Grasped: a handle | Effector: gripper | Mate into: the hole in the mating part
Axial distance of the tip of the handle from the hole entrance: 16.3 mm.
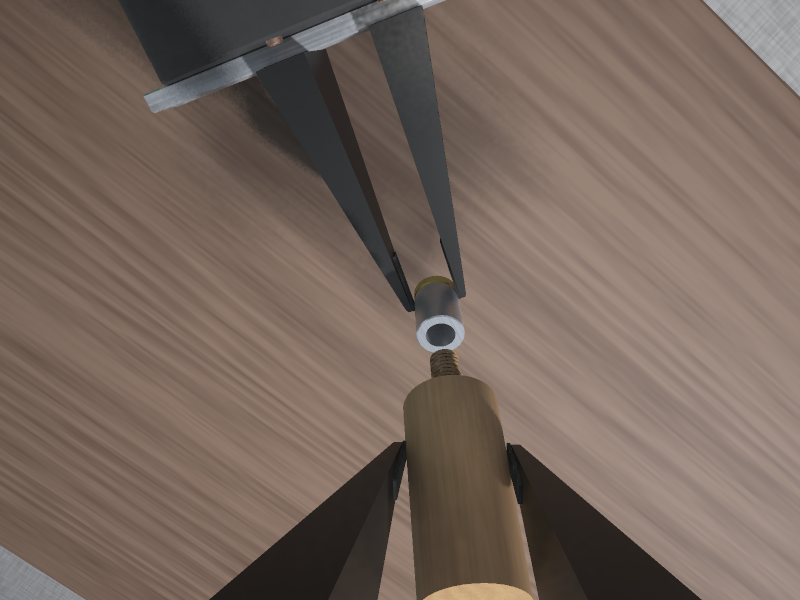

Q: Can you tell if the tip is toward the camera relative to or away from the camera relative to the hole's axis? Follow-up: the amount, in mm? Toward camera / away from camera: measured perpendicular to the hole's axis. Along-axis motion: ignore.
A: toward, 3.1 mm
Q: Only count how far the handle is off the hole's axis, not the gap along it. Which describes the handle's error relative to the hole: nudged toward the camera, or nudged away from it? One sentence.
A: It's nudged toward the camera.
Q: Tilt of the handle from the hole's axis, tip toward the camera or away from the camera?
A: toward
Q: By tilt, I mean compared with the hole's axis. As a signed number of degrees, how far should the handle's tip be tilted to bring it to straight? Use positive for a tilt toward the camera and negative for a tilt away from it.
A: -3°
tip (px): [444, 358]
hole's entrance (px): [440, 335]
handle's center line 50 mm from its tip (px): [461, 496]
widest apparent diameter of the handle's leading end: 28 px
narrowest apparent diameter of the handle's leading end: 20 px
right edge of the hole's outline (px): [455, 333]
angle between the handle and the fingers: 34°
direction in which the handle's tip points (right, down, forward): [-0.02, -0.61, 0.79]
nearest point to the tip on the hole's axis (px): [444, 365]
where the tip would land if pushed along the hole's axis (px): [440, 328]
